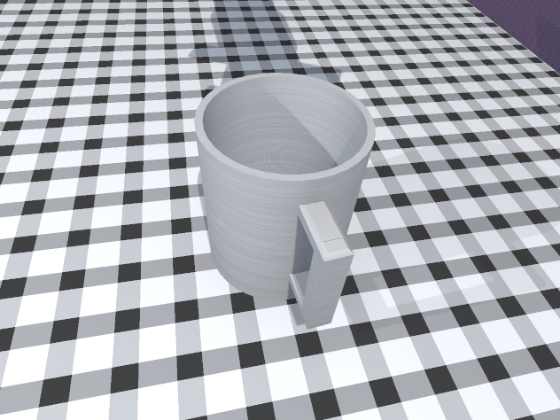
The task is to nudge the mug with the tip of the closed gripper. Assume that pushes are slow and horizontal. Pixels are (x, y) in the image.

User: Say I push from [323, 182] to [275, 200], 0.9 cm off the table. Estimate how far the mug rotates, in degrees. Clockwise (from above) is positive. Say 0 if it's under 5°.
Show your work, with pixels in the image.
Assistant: In the image, it goes mostly left.
The center of mass is at [282, 207]. Projected to the push's height, it's at [279, 241].
The push's line passes above the center of mass.
Pushing left, above the center of mass, turns it counterclockwise.
Answer: -29
